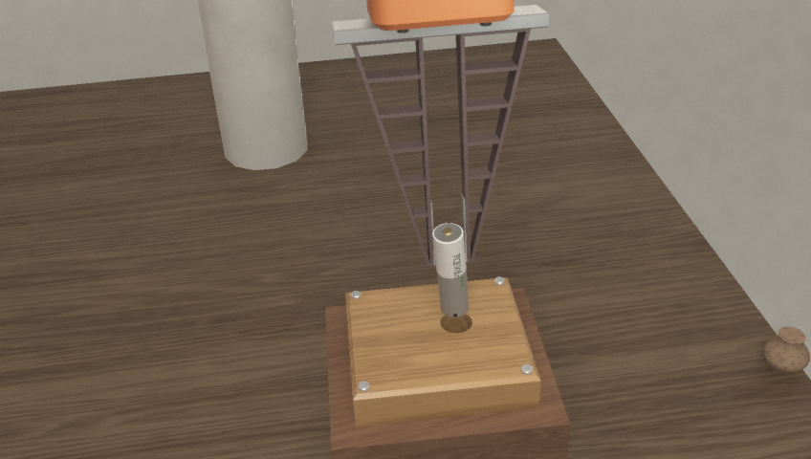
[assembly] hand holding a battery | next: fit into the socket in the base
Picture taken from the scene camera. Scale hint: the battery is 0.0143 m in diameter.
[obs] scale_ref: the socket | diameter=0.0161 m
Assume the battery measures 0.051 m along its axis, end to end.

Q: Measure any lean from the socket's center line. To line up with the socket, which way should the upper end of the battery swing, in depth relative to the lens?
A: Away from the lens
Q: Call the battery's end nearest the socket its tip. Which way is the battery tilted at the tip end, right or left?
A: Right
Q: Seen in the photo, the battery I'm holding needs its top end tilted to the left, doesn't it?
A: No
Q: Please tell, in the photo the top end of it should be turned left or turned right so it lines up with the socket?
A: right
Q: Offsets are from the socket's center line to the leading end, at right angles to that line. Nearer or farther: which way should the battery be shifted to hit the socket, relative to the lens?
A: Nearer
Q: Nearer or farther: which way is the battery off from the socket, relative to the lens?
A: Farther
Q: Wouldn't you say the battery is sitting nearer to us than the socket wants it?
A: No
